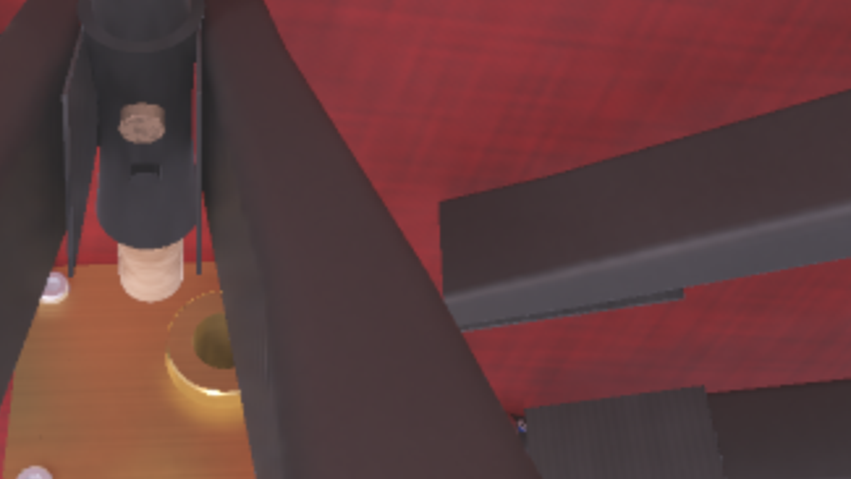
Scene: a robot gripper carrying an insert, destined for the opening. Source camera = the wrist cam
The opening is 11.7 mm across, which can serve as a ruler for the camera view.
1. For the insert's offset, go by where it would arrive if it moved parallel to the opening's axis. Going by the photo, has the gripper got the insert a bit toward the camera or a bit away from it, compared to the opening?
A bit toward the camera, 5 mm.
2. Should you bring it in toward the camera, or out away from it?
Out away from it
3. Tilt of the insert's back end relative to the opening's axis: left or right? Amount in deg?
0 degrees
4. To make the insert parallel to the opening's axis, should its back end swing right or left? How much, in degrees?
0 degrees
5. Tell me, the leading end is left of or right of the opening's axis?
Left
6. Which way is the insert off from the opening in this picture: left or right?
left
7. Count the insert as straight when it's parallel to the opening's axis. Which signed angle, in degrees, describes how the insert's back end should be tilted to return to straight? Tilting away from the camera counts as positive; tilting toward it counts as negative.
+3°
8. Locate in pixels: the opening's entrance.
(224, 340)
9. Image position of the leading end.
(151, 274)
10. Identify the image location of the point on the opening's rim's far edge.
(224, 312)
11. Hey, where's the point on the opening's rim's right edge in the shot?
(256, 339)
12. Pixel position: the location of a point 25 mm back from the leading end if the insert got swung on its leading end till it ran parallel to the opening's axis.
(147, 177)
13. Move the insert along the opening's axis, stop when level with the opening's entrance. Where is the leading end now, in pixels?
(155, 369)
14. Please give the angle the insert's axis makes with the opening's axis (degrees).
3
